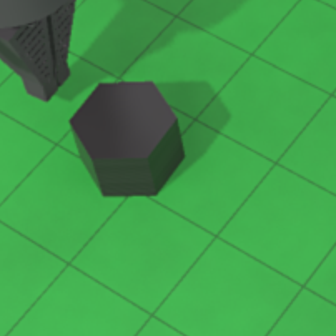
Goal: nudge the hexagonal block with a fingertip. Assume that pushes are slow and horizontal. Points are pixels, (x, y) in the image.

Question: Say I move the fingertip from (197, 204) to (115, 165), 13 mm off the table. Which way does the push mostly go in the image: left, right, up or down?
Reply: left

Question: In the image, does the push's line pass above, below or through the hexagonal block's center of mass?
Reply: Below it

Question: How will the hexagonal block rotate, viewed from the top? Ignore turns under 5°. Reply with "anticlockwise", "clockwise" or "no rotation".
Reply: clockwise
